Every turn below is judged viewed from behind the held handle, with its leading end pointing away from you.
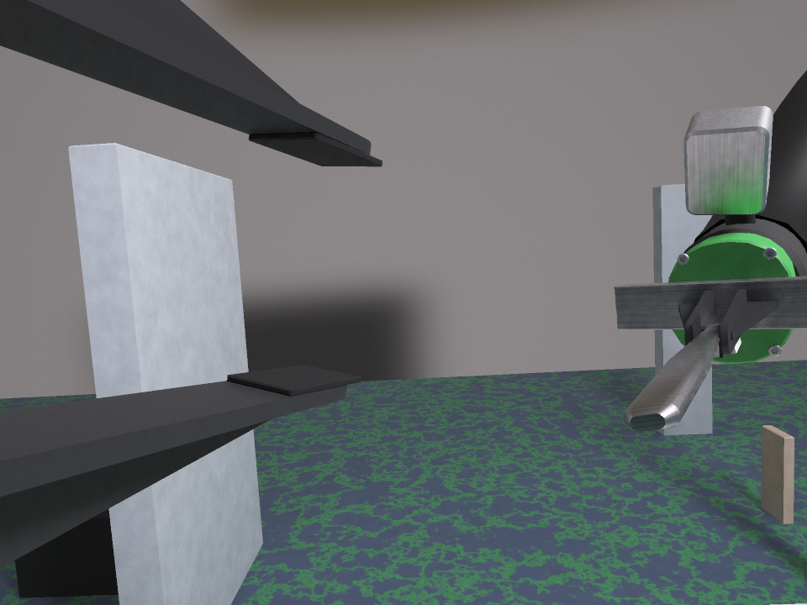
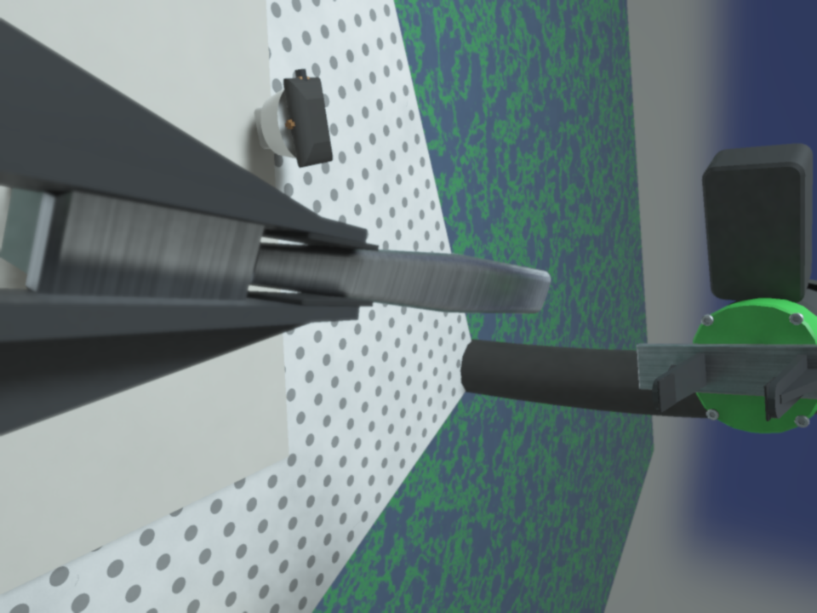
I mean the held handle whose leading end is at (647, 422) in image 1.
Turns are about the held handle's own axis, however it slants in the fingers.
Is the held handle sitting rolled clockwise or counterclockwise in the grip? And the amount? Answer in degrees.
13 degrees clockwise

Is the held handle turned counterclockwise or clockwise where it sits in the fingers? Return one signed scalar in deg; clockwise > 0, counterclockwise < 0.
13

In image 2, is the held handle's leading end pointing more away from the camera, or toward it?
away
